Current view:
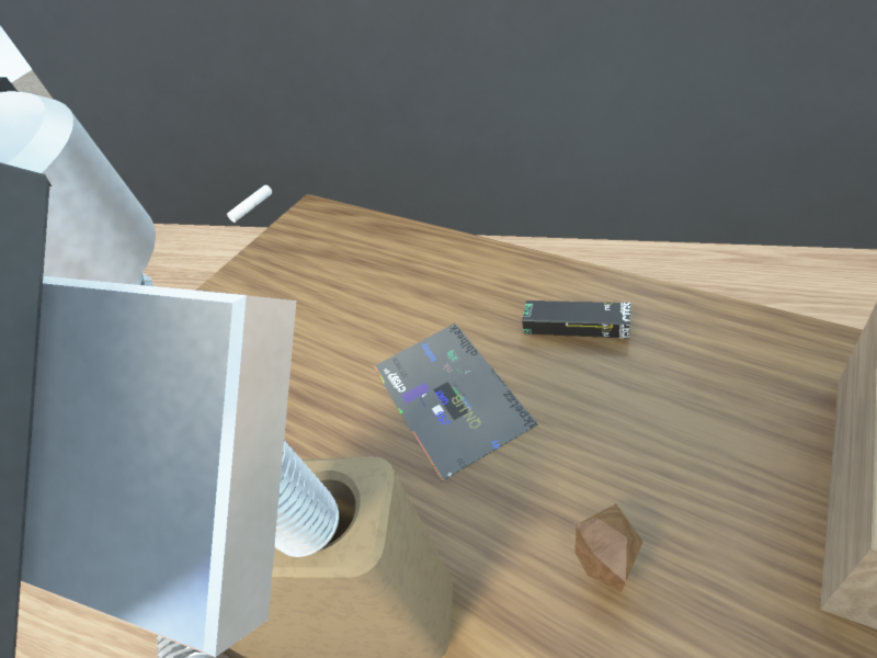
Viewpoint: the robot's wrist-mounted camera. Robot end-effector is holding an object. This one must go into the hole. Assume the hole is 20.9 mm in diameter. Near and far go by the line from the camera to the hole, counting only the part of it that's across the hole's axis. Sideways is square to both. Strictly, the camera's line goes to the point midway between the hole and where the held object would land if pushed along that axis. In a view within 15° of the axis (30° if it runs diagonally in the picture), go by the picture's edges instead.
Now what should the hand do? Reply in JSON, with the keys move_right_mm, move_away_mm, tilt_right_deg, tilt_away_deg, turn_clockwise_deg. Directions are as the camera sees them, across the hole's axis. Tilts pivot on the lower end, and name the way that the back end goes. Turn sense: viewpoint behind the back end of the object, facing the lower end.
{"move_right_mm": 4.8, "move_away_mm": 2.6, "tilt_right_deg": 2, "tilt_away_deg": 4, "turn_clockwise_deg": 0}
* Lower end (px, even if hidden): (306,522)
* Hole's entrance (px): (318,509)
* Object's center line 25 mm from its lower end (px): (269,486)
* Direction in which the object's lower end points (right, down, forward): [0.17, 0.61, 0.78]
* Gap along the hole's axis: 3.0 mm
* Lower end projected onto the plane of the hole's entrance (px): (310,527)
